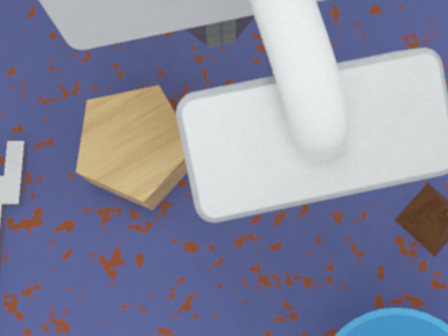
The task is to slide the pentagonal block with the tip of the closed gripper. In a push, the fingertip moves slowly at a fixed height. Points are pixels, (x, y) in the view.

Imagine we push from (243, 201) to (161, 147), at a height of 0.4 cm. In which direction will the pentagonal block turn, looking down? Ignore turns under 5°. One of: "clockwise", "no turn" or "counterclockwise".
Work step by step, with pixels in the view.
In the view, it goes mostly left.
The center of mass is at (137, 148). Projected to the push's height, it's at (141, 153).
The push's line passes above the center of mass.
Pushing left, above the center of mass, turns it counterclockwise.
Answer: counterclockwise
